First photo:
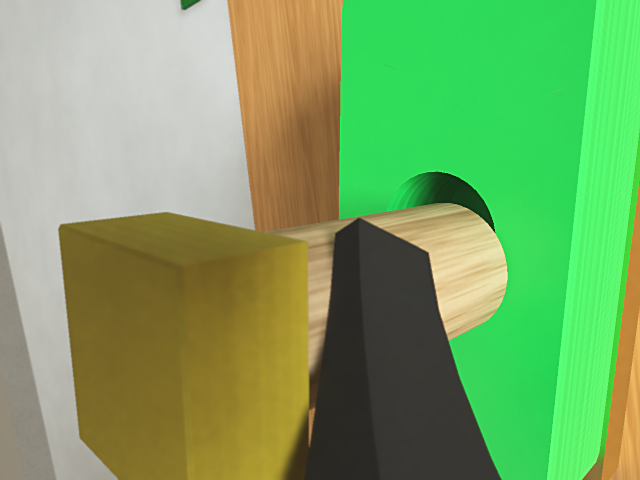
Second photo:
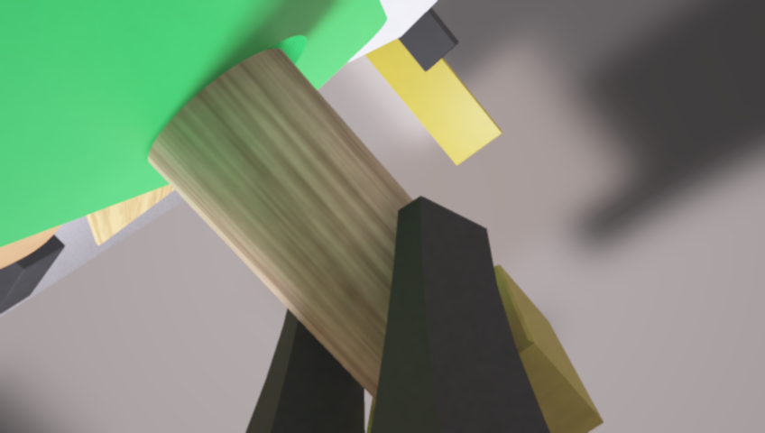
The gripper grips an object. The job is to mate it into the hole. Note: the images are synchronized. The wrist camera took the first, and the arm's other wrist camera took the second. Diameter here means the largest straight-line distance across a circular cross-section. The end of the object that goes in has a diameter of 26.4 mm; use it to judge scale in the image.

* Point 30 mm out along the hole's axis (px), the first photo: [334, 260]
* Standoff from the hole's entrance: 0.3 mm
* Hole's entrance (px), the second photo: [245, 93]
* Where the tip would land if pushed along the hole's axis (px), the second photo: [218, 106]
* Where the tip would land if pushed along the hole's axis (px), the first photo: [446, 266]
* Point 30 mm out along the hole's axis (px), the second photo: [365, 228]
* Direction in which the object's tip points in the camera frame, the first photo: [0.72, -0.14, 0.68]
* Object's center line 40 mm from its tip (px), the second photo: [389, 294]
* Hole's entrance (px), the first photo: [434, 236]
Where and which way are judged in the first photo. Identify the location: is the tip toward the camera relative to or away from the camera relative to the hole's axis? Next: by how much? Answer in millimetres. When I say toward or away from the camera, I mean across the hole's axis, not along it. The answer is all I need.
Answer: Toward, 0.7 mm
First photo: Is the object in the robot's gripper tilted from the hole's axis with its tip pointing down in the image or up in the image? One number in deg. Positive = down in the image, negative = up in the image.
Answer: -0.2
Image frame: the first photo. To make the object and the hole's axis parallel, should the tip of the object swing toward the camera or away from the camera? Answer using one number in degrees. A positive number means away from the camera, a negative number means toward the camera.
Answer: 0.6
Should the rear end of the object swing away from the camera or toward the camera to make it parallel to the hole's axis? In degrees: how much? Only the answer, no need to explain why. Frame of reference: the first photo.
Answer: Toward, 0.6°
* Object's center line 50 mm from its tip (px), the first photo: [248, 330]
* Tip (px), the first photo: [445, 267]
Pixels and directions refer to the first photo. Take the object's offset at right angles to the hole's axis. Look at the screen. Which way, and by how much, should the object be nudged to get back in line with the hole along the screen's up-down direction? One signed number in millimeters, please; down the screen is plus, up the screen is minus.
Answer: -6.6 mm
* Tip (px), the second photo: [219, 108]
